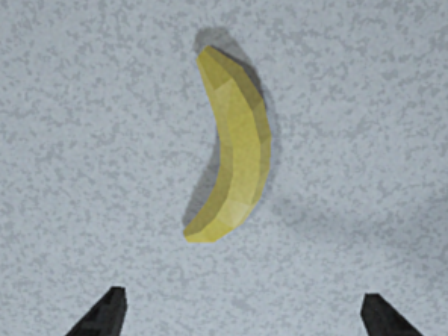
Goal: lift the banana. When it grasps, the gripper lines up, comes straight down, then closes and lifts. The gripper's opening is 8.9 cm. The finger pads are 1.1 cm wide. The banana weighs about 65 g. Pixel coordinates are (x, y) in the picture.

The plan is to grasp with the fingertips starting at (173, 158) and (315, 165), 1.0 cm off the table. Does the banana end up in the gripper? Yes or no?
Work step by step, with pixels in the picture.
Way in: clear.
The fingers overlap it by 1.7 cm from their tips.
Width at the pads: 3.1 cm
Once gripped, the pads press on it about 5° from head-on.
Weight: about 65 g
Center of mass: (232, 164), 0.7 cm horizontally from the middle of where it's gripped
The pads can hold that.
Answer: Yes
